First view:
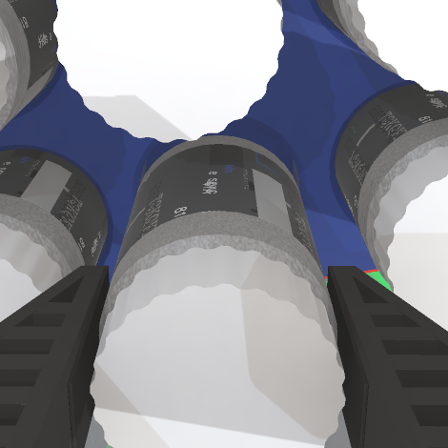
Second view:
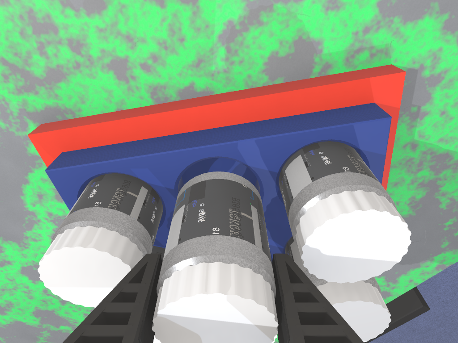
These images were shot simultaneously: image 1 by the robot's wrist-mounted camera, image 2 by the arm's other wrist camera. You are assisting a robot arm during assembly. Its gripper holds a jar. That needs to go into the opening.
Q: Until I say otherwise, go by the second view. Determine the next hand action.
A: It's lined up and straight, so guide it straight in.

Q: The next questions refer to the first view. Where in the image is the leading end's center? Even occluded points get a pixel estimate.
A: (218, 211)

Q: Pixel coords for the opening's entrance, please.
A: (219, 195)

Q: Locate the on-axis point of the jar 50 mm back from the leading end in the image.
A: (218, 325)

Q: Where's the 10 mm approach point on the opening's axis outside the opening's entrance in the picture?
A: (219, 211)

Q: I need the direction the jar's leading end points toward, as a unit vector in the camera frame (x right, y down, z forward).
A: [0.00, -0.27, 0.96]

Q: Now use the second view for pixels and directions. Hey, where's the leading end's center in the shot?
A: (219, 204)

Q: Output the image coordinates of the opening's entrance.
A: (218, 195)

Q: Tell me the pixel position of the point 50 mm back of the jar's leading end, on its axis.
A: (216, 284)

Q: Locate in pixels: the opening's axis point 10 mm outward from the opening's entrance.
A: (218, 206)

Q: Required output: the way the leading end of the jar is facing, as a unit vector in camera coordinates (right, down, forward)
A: [0.00, -0.55, 0.83]

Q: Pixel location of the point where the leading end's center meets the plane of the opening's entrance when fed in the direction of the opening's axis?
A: (219, 194)

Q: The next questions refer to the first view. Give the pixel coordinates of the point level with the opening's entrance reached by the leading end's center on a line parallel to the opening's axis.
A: (218, 196)
